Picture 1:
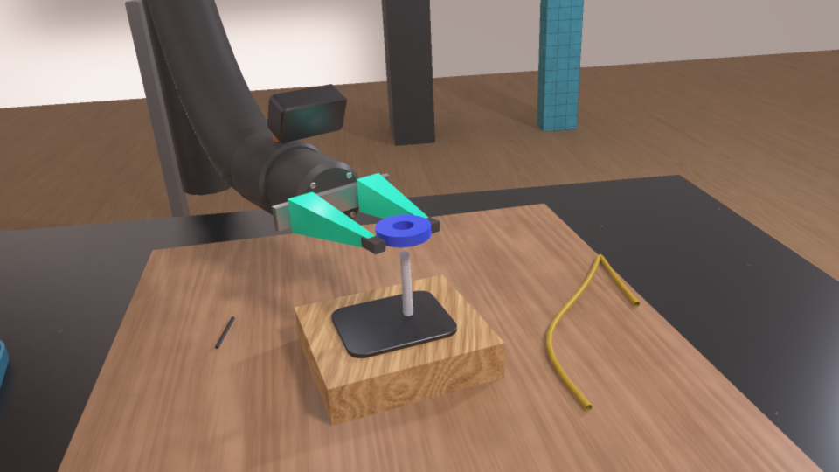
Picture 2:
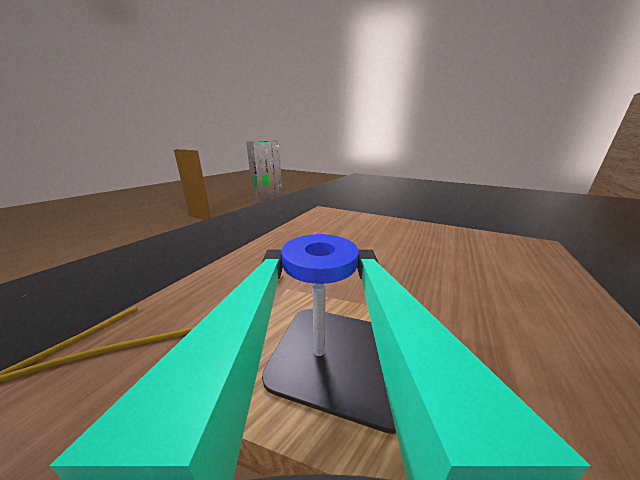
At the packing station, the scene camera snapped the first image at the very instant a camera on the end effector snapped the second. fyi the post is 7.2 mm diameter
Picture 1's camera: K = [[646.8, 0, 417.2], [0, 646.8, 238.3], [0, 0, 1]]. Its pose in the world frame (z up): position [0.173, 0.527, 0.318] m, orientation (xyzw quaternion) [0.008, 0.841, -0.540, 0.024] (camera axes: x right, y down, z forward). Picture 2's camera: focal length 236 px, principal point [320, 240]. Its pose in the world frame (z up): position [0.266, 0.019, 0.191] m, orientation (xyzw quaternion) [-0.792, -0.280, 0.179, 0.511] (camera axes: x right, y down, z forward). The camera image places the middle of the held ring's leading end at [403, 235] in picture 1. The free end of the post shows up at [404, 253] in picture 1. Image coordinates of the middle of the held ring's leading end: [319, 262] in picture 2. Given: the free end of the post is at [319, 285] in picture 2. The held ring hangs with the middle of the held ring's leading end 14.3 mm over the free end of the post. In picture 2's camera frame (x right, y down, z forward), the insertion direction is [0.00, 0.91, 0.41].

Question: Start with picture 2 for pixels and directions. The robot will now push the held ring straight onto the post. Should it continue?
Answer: Yes. It's lined up and straight, so push it straight on.
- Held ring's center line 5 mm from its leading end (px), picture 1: [403, 229]
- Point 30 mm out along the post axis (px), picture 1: [402, 215]
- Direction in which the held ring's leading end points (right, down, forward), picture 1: [0.05, 0.91, 0.42]
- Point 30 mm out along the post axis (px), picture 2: [319, 236]
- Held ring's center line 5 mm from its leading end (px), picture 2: [320, 254]
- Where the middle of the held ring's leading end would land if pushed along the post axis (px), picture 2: [319, 284]
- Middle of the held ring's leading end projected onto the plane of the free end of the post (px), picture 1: [404, 253]

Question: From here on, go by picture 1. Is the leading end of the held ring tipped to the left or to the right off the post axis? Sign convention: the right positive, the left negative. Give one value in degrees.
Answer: 0
